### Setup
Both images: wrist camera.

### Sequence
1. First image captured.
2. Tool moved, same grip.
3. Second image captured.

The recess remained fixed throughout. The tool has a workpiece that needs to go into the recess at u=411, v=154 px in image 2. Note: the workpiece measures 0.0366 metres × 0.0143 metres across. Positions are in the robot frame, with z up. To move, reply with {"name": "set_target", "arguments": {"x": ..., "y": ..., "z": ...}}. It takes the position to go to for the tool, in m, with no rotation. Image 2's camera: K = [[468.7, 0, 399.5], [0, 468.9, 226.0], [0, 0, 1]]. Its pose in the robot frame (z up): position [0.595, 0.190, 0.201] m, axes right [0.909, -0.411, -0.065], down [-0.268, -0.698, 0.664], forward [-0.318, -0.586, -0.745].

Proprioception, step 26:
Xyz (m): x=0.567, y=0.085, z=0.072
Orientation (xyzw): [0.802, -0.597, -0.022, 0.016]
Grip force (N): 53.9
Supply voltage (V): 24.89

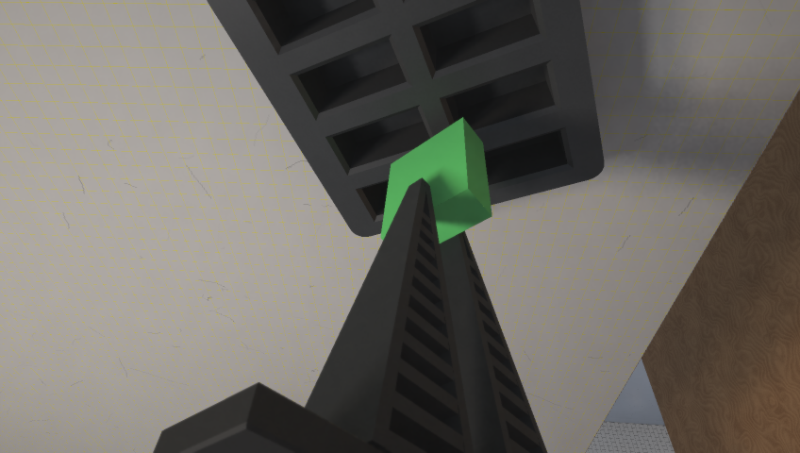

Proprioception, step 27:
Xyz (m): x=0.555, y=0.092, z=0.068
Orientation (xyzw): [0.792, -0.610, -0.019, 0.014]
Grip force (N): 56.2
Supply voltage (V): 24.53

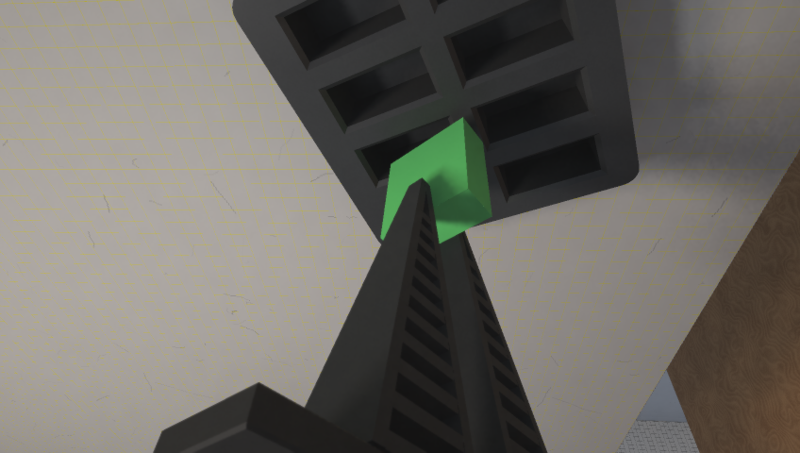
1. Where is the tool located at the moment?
x=0.555, y=0.092, z=0.068
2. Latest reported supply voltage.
24.53 V
